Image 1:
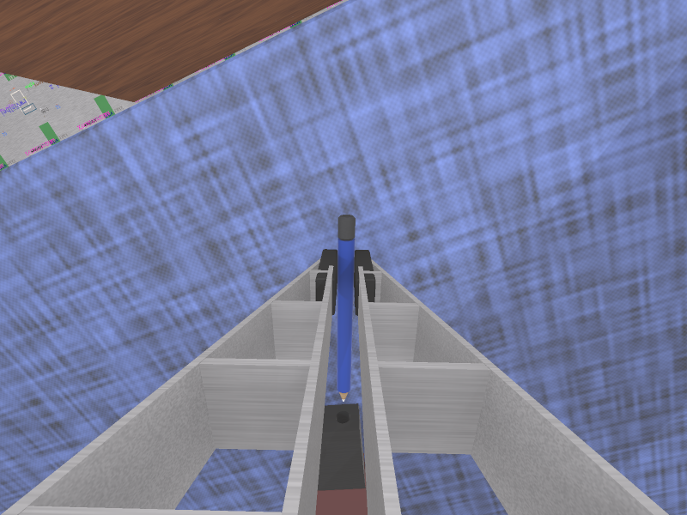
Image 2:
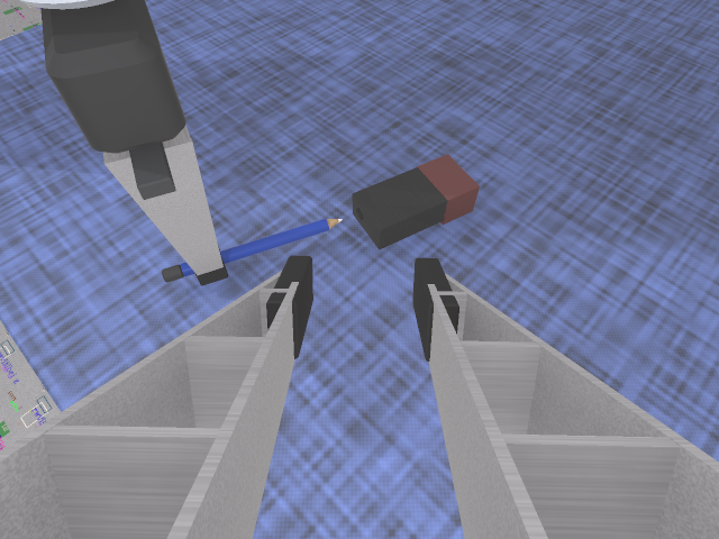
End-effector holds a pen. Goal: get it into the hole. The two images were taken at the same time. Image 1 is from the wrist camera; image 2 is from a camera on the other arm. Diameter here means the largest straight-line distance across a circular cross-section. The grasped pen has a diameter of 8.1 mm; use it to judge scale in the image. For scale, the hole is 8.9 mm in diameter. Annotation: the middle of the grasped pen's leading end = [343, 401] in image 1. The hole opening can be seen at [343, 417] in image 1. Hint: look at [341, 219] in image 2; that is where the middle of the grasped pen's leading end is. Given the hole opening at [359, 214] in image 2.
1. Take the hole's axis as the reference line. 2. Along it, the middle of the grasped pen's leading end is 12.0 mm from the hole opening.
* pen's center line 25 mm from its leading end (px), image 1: [344, 366]
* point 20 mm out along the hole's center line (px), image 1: [339, 390]
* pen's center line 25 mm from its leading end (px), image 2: [304, 231]
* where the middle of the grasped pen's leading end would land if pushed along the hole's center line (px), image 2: [358, 212]
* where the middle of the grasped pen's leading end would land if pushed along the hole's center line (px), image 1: [345, 416]
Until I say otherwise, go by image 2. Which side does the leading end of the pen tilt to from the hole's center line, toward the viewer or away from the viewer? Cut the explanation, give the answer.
toward
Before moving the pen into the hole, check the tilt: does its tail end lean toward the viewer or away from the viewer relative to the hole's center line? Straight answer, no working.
away
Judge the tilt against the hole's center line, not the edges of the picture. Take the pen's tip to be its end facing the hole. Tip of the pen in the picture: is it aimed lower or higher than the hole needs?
lower
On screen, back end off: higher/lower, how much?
Higher, 5°
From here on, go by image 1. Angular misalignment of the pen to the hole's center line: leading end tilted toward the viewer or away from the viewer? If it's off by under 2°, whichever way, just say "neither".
neither
